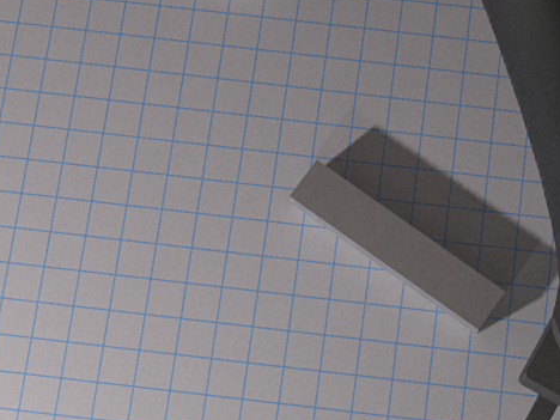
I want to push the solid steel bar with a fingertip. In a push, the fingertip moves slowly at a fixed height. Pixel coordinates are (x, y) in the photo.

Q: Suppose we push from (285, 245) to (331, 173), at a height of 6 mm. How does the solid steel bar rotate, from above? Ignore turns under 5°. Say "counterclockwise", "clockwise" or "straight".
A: clockwise

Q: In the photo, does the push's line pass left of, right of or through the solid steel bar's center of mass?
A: Left of it

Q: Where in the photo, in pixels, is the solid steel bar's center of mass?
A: (396, 247)

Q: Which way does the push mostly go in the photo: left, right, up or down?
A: up
